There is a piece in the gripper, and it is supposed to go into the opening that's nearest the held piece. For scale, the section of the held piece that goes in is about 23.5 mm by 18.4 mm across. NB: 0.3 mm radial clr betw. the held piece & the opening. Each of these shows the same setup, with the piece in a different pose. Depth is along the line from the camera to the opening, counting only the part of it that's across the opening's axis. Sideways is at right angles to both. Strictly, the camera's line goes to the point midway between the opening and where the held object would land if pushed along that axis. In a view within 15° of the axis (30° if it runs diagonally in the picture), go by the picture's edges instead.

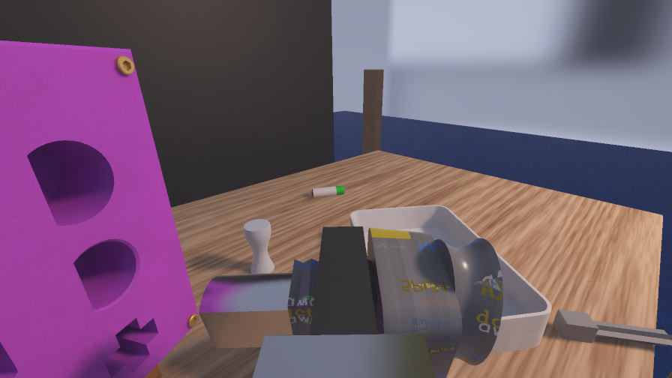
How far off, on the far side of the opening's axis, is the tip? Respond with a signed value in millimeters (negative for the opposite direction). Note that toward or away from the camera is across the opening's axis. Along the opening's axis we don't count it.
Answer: 3.5

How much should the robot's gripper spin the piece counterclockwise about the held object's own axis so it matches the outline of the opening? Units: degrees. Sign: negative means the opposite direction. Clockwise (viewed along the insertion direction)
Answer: -12

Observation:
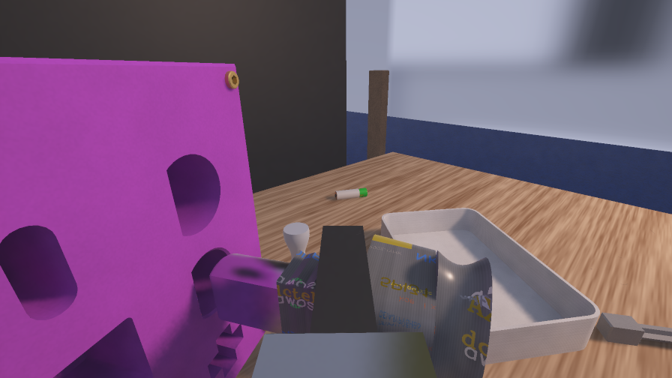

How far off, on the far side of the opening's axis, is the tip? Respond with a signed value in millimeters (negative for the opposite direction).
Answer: 0.0

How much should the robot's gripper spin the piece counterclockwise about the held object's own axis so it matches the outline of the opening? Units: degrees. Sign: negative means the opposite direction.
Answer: 0
